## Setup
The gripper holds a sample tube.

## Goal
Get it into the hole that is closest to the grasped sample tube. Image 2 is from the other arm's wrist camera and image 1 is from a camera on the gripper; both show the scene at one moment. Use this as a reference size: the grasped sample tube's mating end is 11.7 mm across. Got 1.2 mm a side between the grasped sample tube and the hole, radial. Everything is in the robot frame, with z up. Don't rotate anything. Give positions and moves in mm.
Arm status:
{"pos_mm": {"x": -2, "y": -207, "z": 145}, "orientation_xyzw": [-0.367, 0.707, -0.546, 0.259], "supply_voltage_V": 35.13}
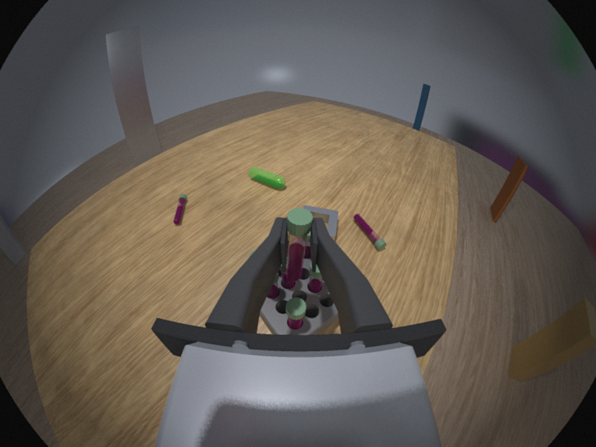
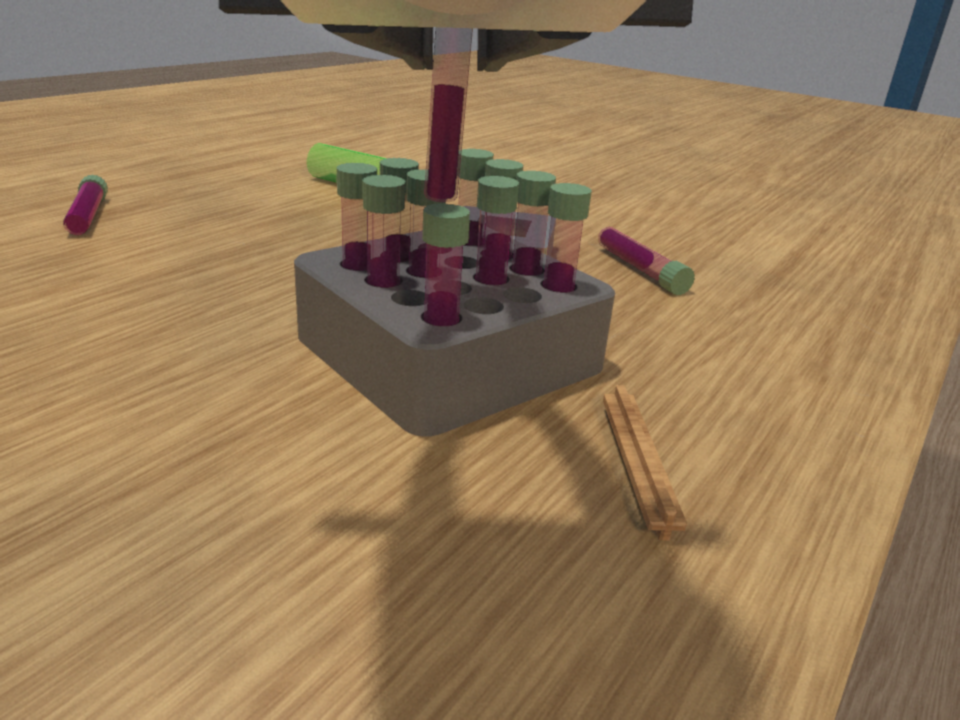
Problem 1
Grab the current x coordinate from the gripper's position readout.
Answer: -2
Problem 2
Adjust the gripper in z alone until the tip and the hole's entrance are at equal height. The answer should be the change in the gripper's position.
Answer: {"x": 0, "y": 0, "z": -32}
